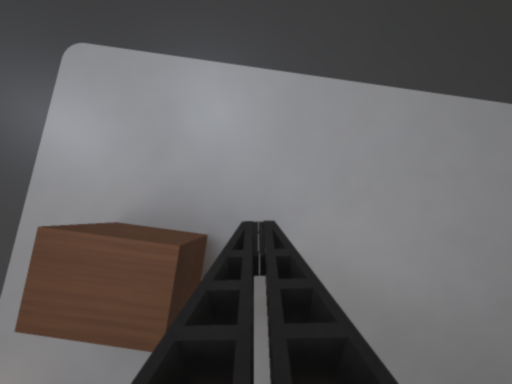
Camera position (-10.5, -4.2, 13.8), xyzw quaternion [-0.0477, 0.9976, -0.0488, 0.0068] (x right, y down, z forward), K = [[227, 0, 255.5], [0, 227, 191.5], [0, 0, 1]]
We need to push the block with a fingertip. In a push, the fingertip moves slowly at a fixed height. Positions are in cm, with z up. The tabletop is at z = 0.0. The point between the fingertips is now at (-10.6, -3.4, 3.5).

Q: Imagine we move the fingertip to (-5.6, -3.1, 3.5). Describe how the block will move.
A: It slides along with almost no turn.

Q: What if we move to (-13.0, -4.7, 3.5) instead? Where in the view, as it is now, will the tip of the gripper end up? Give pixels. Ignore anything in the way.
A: (313, 207)

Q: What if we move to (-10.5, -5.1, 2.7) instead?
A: (259, 194)
